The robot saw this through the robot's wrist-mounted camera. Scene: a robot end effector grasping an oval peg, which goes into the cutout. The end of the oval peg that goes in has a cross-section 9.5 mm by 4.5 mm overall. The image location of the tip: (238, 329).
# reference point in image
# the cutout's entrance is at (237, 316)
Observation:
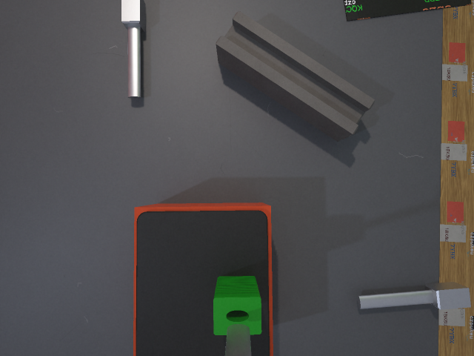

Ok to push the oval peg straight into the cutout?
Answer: No. Tilt the oval peg's rear end 2.3° to the near side, pivoting on its tip. Move the oval peg 2.4 mm to the near side. Then slide it straight in.
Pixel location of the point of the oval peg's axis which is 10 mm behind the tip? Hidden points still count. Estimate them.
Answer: (238, 343)
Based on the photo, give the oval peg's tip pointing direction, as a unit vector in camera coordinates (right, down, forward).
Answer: [0.01, 0.01, 1.00]
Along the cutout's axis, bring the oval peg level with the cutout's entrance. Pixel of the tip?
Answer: (238, 321)
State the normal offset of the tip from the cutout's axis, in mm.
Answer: 2.4
